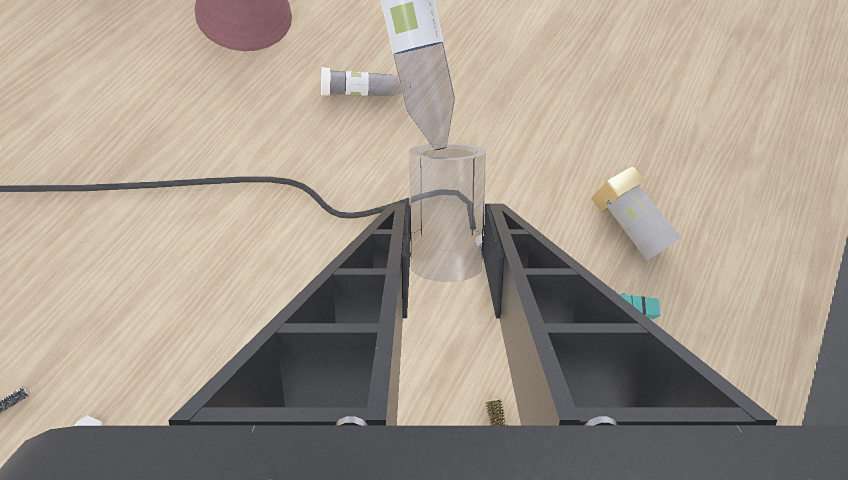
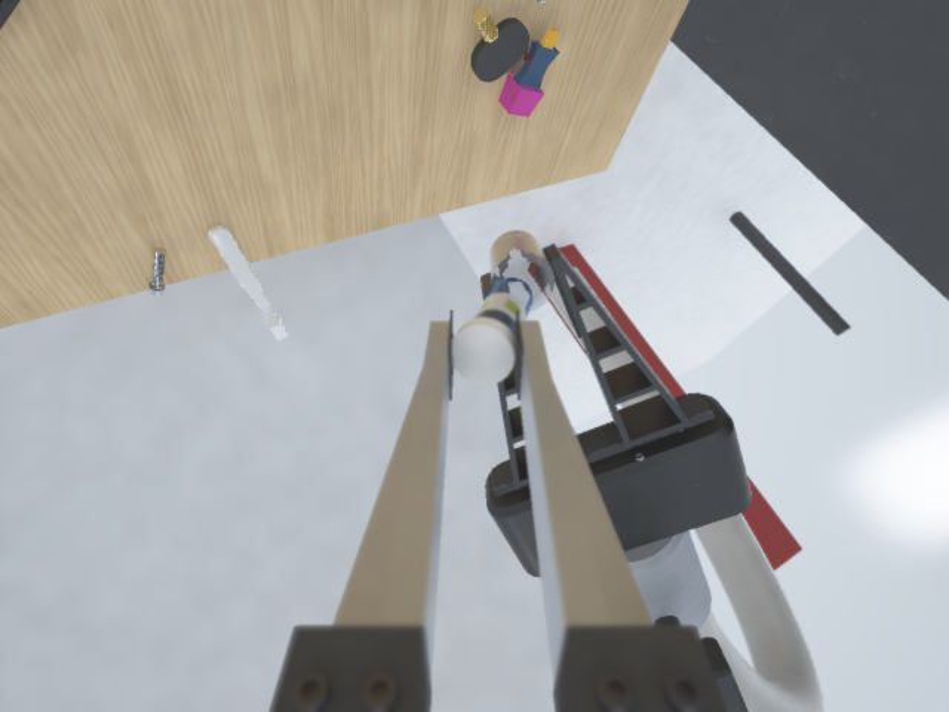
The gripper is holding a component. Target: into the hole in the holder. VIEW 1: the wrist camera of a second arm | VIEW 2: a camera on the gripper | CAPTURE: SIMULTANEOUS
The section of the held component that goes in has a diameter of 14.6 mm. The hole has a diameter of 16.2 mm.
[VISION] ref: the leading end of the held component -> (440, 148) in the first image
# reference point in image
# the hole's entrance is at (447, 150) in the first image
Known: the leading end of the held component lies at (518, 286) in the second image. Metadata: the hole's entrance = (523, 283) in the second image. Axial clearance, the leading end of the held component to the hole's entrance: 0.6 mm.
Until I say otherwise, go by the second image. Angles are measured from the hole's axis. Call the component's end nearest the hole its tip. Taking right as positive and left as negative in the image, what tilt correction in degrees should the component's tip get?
-13°
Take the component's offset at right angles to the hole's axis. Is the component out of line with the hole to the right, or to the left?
left
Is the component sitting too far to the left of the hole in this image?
Yes
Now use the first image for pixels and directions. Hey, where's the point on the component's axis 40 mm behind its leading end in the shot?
(409, 8)
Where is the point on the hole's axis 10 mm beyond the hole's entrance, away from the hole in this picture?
(447, 116)
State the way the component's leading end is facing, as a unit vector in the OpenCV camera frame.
[0.23, 0.94, 0.26]
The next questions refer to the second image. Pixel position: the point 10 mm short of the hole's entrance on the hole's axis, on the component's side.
(525, 292)
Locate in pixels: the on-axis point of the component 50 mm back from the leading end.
(489, 341)
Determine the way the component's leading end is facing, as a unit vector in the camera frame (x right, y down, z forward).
[0.24, -0.43, 0.87]
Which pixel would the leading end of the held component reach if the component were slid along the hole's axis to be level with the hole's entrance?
(518, 285)
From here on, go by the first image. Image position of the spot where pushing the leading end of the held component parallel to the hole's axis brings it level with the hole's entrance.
(440, 150)
